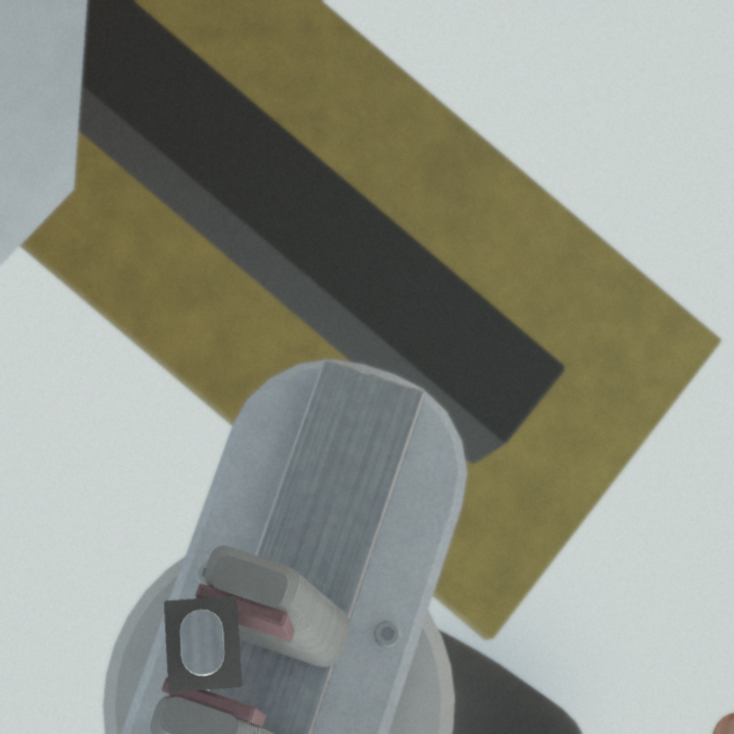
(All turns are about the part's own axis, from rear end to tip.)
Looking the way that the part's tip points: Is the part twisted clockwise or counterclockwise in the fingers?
Clockwise
